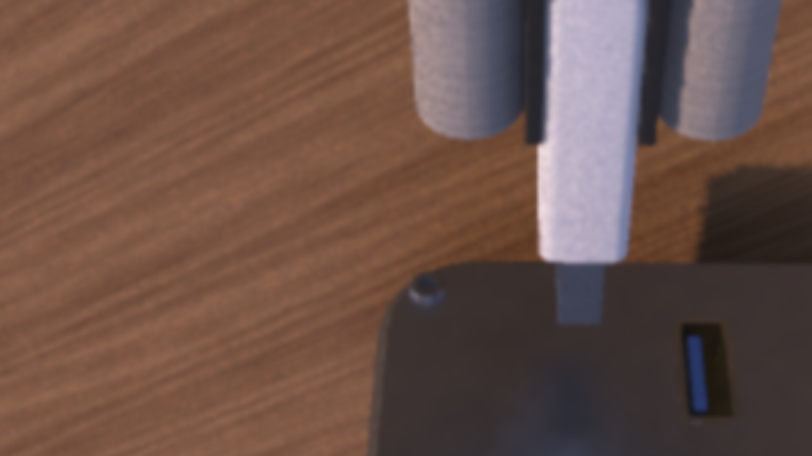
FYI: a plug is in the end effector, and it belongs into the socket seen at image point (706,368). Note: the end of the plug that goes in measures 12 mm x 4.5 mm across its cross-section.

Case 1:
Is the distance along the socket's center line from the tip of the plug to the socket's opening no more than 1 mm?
no

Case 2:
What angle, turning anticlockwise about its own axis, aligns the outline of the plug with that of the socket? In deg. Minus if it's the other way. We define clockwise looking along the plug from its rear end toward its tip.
0
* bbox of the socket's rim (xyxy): [679, 322, 734, 417]

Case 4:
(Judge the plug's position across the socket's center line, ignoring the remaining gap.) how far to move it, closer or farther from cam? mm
closer, 1 mm

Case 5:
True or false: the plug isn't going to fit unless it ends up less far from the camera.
True

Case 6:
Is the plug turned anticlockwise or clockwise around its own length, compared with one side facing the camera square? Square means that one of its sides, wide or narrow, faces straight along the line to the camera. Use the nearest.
anticlockwise
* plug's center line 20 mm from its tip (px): [584, 151]
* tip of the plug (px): [577, 279]
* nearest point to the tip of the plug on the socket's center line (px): [717, 303]
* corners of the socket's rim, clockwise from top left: [679, 322], [723, 323], [734, 417], [688, 417]
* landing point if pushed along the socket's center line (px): [574, 345]
